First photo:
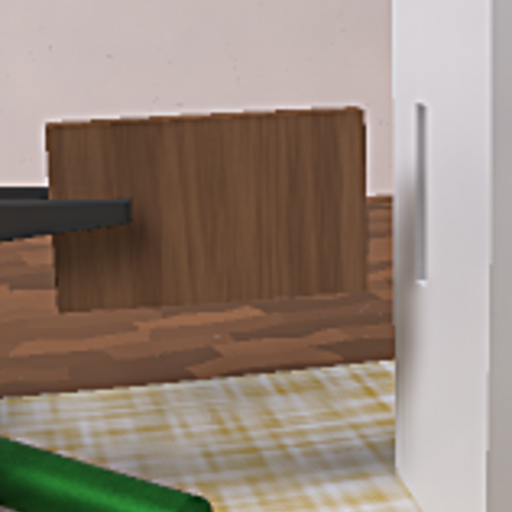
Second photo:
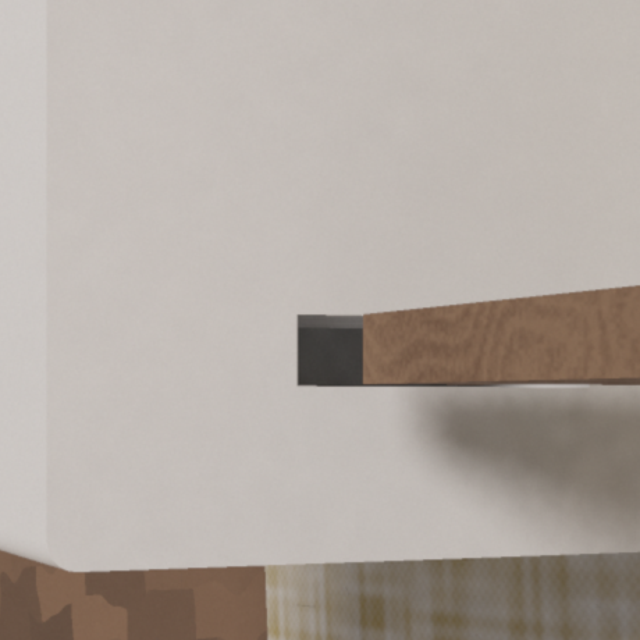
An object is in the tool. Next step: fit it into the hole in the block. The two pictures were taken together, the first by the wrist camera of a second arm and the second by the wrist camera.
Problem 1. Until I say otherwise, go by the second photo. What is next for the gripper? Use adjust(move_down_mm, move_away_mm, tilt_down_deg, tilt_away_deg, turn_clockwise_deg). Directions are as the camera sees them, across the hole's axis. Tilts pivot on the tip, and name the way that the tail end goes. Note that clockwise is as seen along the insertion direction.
adjust(-0.3, 0.0, 0, 0, 0)
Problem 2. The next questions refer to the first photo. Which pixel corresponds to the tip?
(363, 199)
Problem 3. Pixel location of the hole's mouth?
(421, 196)
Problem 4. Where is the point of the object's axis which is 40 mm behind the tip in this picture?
(161, 211)
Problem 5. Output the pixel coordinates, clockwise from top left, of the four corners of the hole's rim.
(415, 102), (426, 106), (426, 289), (416, 280)
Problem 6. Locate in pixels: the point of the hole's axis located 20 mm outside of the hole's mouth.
(323, 201)
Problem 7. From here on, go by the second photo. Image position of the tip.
(517, 351)
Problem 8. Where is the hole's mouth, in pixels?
(447, 352)
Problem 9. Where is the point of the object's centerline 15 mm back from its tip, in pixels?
(623, 345)
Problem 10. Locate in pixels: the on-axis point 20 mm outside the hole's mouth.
(571, 345)
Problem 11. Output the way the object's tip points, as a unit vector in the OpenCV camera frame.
[-0.30, 0.00, 0.95]
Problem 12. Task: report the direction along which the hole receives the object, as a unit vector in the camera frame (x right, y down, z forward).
[-0.29, 0.00, 0.96]
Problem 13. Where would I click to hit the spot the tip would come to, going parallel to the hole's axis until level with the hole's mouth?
(448, 354)
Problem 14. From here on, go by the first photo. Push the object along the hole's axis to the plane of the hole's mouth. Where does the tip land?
(421, 195)
